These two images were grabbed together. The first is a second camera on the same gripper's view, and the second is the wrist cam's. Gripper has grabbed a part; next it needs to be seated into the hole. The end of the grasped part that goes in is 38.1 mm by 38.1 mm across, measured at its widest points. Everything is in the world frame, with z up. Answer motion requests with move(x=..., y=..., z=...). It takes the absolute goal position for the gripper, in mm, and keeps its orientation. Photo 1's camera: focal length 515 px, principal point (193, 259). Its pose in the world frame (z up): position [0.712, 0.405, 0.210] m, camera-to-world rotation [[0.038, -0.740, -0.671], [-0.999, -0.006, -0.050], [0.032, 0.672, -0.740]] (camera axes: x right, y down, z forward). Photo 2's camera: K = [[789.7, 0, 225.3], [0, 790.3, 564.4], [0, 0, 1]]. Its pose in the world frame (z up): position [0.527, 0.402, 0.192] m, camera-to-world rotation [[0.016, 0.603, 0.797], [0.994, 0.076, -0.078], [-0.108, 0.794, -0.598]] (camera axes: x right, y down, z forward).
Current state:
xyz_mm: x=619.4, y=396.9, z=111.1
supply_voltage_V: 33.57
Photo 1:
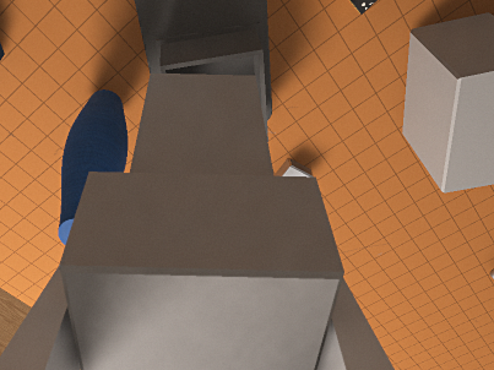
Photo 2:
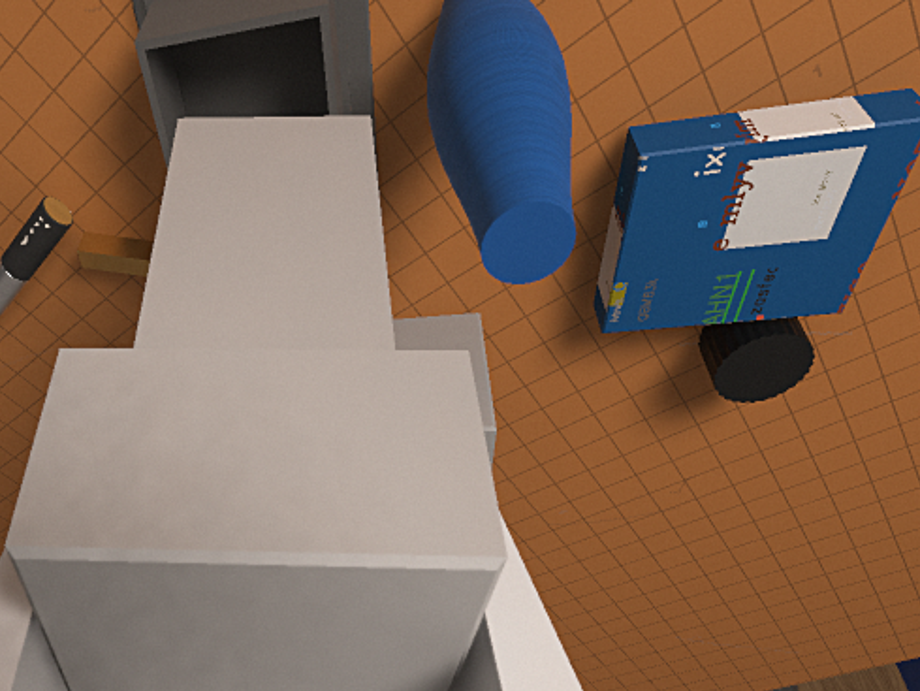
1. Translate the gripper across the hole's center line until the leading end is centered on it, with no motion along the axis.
move(x=614.0, y=388.7, z=111.1)
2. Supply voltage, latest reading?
33.57 V
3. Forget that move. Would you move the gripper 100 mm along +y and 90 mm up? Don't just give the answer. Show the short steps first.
Now at x=619.4, y=396.9, z=111.1
Move by x=0.0, y=100.0, z=90.0
x: 619.4 + 0.0 = 619.4
y: 396.9 + 100.0 = 496.9
z: 111.1 + 90.0 = 201.1
Answer: move(x=619.4, y=496.9, z=201.1)
